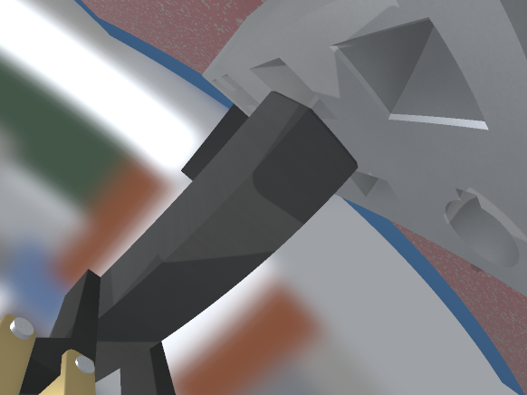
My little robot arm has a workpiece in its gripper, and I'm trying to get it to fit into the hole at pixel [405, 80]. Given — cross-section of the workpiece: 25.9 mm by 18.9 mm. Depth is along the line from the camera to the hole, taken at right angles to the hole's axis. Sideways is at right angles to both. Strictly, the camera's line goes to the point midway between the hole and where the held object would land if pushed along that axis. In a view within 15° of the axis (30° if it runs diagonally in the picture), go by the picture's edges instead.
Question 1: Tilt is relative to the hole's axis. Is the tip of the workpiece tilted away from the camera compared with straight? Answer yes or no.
no

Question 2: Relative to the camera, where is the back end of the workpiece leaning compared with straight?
Away from the camera

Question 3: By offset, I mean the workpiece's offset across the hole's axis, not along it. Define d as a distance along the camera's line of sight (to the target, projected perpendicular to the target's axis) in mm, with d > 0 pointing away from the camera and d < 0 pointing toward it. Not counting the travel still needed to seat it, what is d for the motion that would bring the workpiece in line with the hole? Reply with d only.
-18

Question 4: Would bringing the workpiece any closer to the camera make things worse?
No

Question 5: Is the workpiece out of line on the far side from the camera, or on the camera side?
On the far side from the camera, 18 mm.

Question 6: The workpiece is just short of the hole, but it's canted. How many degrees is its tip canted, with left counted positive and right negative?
-6°

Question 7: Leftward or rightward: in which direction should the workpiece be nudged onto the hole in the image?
Rightward
